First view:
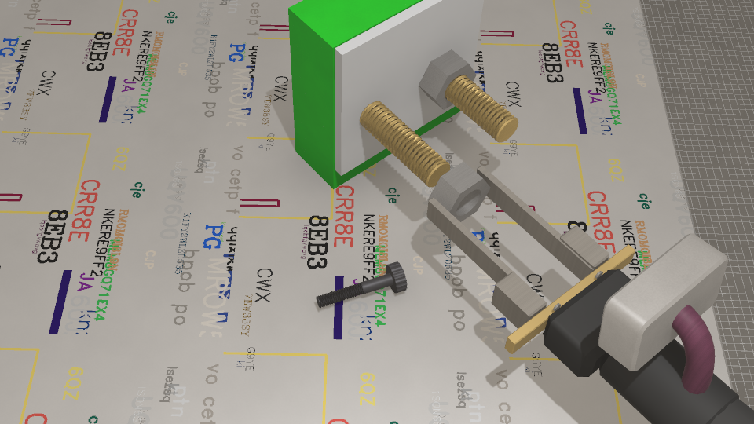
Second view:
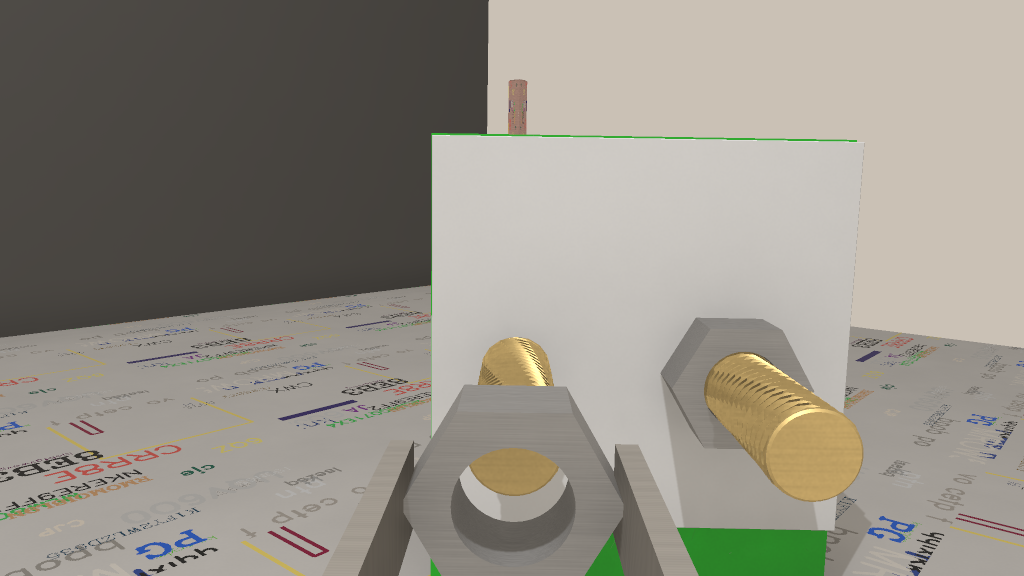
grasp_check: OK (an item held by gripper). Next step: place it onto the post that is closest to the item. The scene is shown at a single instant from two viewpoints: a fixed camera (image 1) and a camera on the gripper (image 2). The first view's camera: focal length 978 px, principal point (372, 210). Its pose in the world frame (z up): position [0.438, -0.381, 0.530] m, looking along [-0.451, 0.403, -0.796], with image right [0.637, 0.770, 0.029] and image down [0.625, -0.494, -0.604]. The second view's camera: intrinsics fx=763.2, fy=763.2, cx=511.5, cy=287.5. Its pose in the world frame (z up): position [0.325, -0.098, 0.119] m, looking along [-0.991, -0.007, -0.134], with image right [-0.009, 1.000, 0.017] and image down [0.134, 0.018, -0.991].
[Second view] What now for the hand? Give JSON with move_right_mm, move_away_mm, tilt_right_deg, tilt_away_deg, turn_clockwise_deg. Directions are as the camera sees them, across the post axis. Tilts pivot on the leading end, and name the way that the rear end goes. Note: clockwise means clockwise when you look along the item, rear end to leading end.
{"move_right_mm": 0.0, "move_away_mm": -0.1, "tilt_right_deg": 0, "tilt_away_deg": 0, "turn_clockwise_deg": 0}
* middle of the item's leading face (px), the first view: (449, 185)
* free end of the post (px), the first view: (439, 175)
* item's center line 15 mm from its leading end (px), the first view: (466, 200)
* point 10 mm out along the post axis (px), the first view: (450, 185)
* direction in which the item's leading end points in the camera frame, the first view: [-0.64, -0.62, 0.45]
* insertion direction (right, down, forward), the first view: [-0.64, -0.63, 0.45]
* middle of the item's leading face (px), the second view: (513, 469)
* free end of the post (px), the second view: (514, 450)
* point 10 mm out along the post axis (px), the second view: (513, 469)
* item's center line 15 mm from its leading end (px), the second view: (513, 503)
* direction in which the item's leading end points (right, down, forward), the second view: [0.01, -0.13, 0.99]
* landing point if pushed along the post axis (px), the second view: (514, 451)
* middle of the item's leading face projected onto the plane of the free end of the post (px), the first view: (439, 175)
